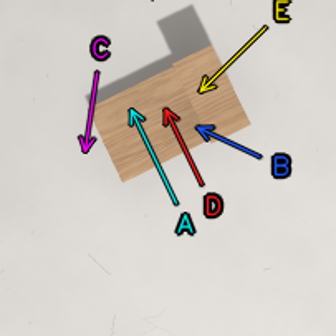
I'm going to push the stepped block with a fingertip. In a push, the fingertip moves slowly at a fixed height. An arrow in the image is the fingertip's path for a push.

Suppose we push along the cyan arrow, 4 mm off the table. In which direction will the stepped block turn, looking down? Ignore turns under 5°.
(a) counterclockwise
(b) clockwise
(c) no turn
b
